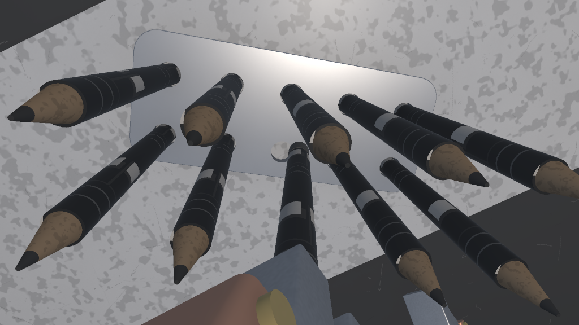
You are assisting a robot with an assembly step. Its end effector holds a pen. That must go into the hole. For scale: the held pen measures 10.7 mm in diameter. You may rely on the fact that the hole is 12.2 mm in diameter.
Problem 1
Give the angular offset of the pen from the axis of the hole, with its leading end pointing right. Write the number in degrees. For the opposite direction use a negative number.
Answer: 6
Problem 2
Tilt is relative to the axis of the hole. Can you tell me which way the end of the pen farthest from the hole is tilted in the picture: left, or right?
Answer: Left
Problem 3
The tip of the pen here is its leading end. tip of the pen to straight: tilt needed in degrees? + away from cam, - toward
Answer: -3°
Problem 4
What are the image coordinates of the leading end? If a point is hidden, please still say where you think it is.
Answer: [298, 151]
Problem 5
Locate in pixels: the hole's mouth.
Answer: [282, 152]
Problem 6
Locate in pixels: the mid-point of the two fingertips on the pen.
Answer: [290, 320]
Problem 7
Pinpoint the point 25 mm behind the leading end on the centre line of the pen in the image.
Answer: [298, 164]
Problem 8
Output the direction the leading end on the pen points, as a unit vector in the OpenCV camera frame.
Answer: [0.03, -0.27, 0.96]
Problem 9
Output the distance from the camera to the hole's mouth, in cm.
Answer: 19.2 cm
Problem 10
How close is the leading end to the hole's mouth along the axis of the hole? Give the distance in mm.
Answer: 6 mm
